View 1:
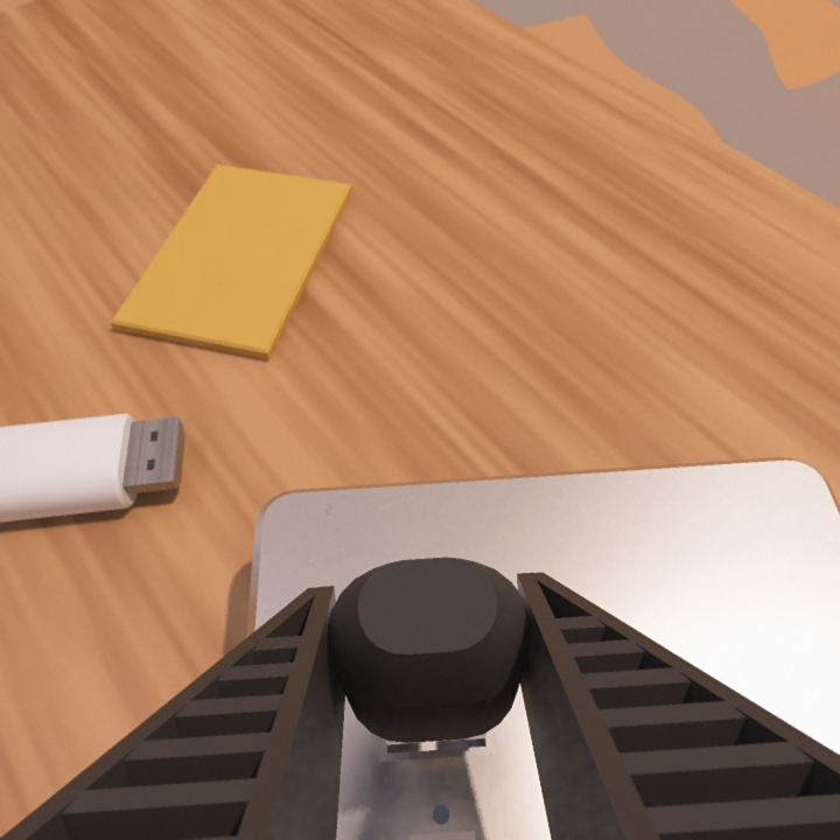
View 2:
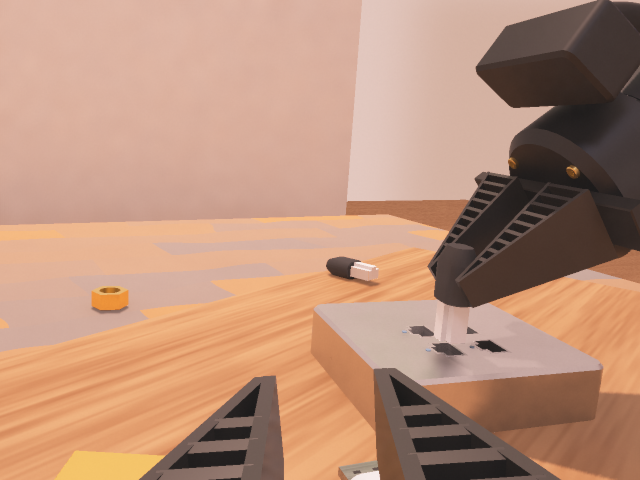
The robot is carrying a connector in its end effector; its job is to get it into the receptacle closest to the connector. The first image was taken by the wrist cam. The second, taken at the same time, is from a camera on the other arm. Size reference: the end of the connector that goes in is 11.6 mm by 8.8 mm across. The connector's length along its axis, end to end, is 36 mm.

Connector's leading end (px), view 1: (434, 712)
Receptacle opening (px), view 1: (434, 719)
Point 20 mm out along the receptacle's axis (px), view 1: (431, 673)
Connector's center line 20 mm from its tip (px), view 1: (431, 663)
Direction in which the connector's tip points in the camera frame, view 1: [0.03, 0.57, 0.82]
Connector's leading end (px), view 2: (449, 338)
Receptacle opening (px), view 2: (447, 349)
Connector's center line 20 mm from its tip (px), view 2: (455, 287)
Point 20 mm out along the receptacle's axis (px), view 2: (453, 298)
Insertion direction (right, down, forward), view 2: [-0.07, 0.98, 0.19]
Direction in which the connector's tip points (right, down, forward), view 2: [-0.07, 0.98, 0.19]
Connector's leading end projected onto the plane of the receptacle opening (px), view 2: (448, 349)
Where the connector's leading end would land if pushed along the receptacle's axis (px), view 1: (434, 721)
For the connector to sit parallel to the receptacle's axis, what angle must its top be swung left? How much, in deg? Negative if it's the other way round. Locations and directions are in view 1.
0
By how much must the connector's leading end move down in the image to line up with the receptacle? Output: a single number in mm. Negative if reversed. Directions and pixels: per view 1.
-0.2
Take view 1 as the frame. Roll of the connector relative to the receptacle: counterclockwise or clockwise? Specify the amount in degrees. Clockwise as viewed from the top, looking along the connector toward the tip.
0°
